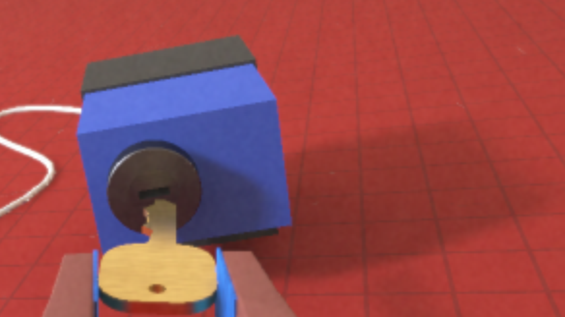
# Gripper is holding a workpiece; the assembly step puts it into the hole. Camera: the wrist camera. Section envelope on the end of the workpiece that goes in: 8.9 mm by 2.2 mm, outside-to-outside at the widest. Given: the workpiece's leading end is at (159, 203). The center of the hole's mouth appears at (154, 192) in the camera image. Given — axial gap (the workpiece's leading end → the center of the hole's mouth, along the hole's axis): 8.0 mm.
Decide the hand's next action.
Swing the workpiece's rear end 3 degrees right, pivoting on its leading end. Twist it 10 degrees counterclockwise, as seen from its rear end. Move the workpiece 1.4 mm left. Then slide it straight in.

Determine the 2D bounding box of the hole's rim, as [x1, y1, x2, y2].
[137, 186, 170, 199]

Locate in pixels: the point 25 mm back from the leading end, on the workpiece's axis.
(158, 244)

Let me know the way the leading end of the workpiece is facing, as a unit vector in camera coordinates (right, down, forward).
[0.09, -0.36, 0.93]

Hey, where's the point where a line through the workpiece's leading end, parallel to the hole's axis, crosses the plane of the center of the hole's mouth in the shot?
(158, 192)
